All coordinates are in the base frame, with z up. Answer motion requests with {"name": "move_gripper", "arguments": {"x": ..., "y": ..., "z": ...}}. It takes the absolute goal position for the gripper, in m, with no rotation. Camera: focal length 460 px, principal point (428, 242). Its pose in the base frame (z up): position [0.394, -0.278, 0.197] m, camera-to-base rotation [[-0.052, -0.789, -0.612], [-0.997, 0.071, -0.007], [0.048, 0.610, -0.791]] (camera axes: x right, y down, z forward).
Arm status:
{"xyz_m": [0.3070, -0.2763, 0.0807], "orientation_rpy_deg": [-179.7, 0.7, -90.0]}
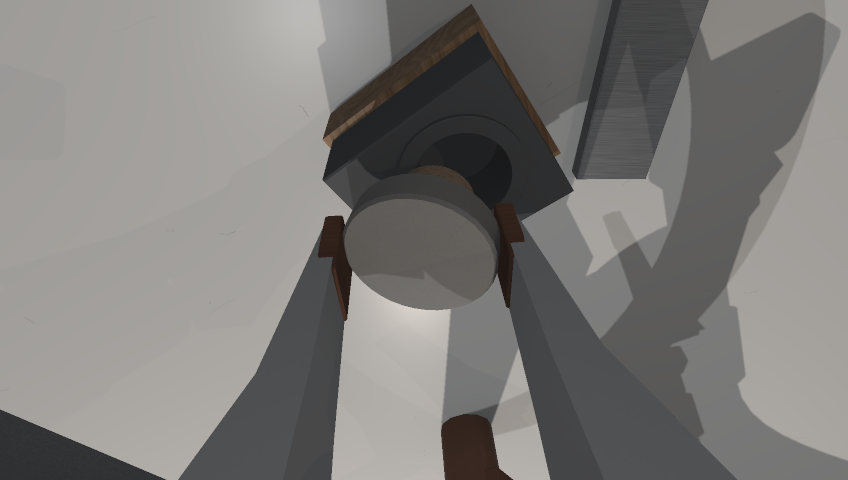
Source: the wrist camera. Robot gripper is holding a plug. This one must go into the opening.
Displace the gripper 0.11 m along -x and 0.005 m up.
{"name": "move_gripper", "arguments": {"x": 0.1970, "y": -0.2763, "z": 0.0857}}
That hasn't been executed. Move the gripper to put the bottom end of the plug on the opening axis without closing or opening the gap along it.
{"name": "move_gripper", "arguments": {"x": 0.3109, "y": -0.2858, "z": 0.0807}}
